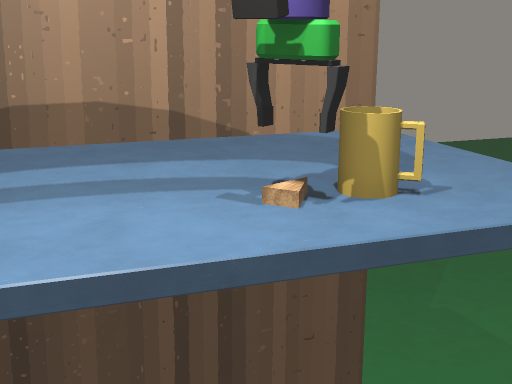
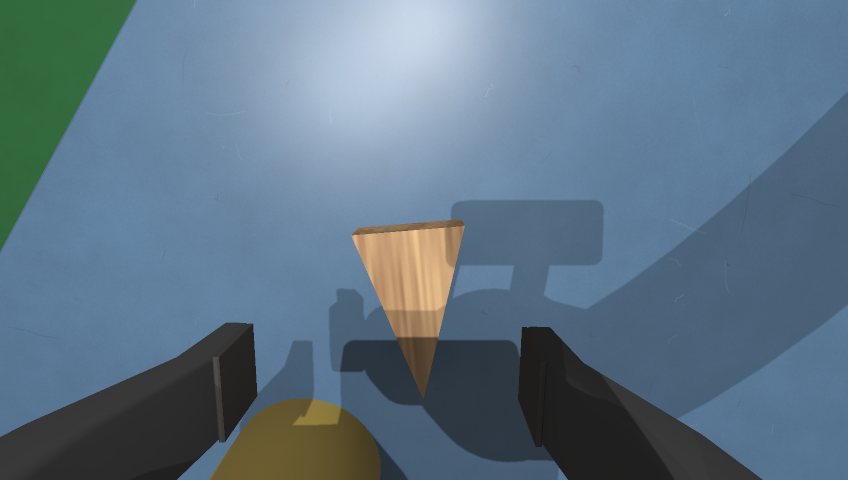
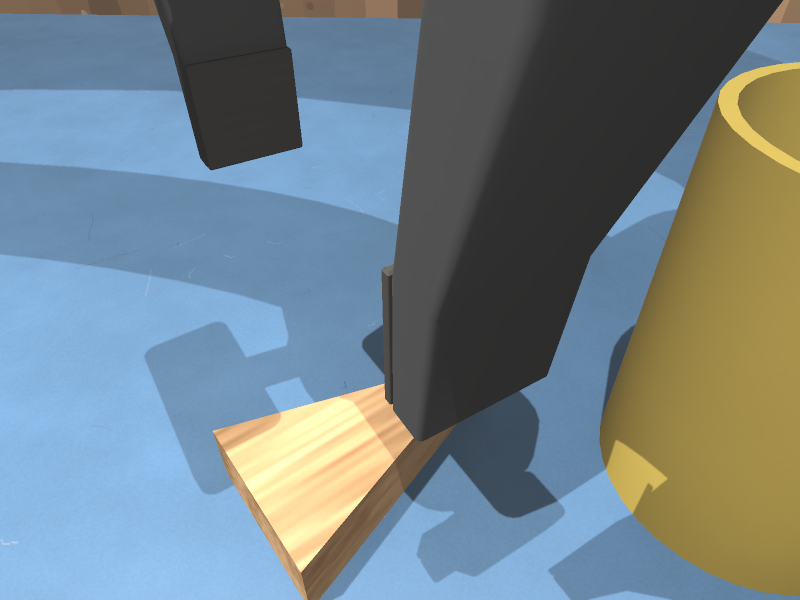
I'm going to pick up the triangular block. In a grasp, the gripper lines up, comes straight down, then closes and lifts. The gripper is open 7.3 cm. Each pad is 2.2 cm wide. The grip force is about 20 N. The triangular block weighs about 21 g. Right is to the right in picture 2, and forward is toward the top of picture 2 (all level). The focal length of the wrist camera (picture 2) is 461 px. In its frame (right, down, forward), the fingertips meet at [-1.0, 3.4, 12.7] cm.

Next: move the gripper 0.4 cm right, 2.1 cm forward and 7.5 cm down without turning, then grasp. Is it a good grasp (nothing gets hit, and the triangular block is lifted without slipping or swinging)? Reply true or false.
true
